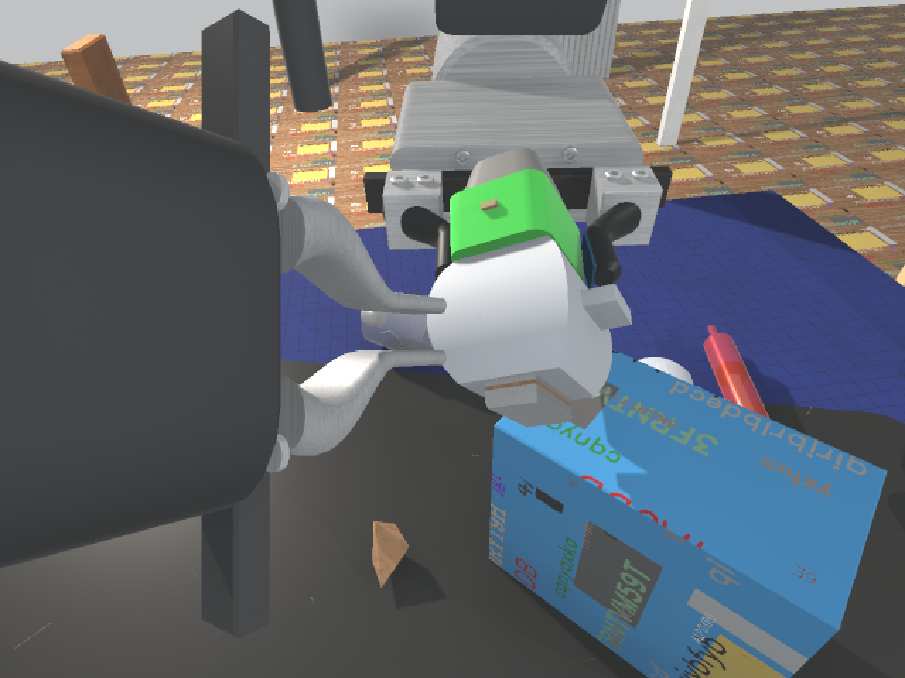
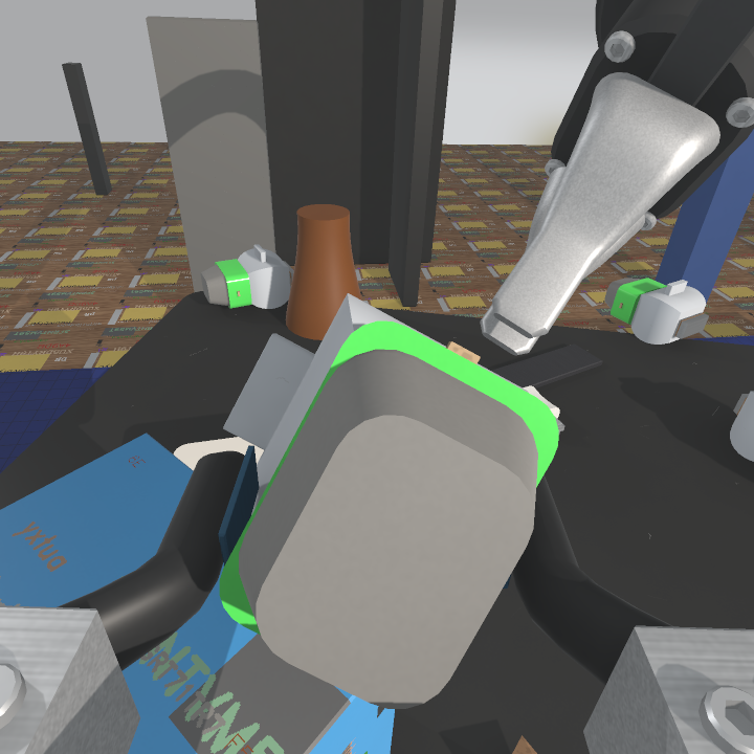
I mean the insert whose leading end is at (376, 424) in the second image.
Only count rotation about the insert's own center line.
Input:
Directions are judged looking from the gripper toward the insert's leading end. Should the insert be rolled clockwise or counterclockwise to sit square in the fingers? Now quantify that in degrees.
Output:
26.3 deg counterclockwise
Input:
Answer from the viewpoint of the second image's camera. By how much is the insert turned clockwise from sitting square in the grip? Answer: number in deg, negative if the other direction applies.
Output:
26.3
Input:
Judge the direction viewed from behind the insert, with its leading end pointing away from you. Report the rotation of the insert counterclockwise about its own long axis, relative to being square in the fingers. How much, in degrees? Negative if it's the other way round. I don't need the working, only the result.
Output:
-26.3
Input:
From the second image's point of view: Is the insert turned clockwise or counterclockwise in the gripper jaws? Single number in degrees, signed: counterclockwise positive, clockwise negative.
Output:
-26.3
